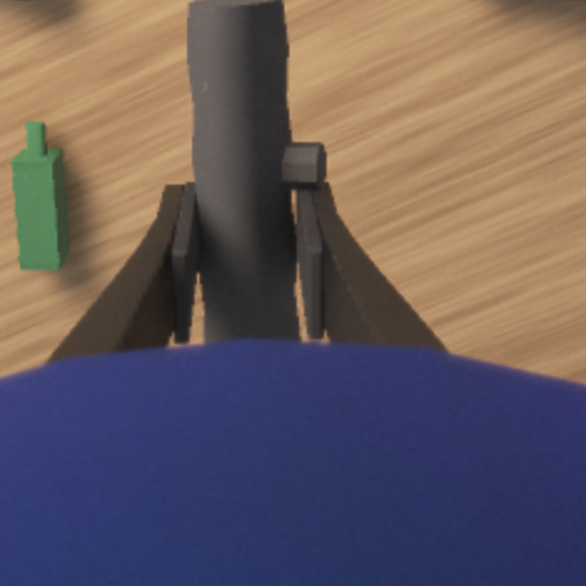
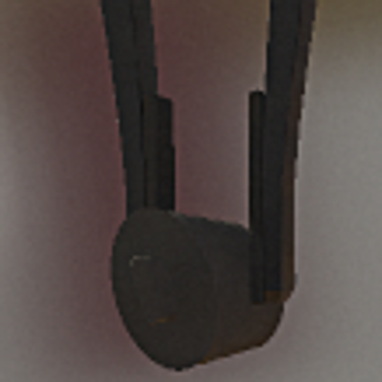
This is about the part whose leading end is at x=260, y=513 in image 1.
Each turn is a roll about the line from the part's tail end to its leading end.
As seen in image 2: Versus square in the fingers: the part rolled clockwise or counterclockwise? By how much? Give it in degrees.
counterclockwise, 17°
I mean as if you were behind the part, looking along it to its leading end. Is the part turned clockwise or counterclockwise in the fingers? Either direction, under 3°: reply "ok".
clockwise
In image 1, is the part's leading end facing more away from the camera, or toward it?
away
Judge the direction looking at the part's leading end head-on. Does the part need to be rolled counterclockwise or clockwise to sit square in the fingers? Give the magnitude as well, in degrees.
clockwise, 17°
